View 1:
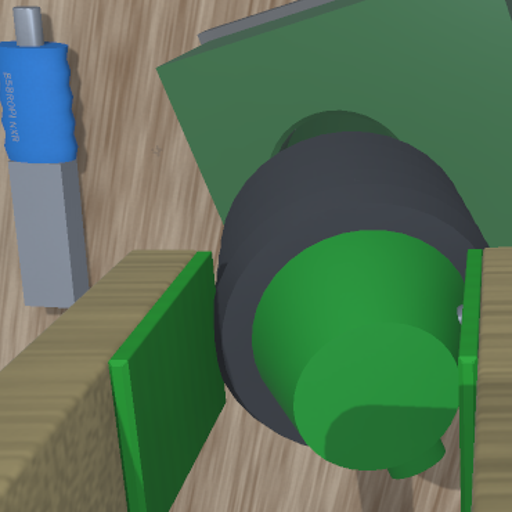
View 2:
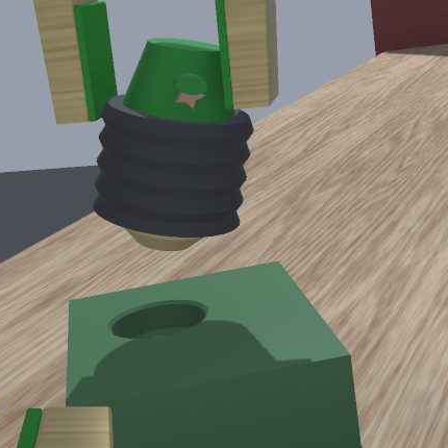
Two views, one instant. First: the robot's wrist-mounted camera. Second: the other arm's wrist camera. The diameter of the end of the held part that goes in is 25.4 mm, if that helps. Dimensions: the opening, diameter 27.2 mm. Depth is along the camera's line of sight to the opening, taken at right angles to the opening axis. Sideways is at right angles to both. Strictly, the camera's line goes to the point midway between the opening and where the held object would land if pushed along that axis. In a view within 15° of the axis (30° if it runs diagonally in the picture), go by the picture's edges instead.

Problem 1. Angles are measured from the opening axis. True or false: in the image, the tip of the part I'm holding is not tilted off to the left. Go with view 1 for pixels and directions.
False

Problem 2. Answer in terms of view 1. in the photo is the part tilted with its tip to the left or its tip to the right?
left

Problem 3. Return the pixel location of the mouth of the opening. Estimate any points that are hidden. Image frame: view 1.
(341, 182)

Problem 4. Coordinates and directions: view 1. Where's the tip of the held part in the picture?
(345, 229)

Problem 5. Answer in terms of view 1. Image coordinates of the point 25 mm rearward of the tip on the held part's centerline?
(358, 293)

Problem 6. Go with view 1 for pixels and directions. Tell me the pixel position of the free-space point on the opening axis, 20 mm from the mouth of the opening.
(316, 219)

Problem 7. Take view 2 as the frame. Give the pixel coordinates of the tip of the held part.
(163, 241)

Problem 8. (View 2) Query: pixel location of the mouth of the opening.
(157, 318)

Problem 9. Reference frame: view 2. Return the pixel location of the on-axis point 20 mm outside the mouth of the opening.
(145, 251)

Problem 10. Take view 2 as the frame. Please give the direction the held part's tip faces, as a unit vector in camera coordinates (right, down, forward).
[-0.11, 0.92, 0.37]

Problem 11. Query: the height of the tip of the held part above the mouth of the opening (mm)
22.5

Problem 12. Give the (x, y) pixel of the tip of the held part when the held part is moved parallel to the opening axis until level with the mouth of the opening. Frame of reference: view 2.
(176, 317)

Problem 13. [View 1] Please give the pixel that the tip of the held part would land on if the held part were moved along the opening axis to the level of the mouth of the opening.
(370, 185)

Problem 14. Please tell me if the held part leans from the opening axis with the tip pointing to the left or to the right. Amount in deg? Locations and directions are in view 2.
16° left

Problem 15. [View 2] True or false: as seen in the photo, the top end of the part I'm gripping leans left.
False
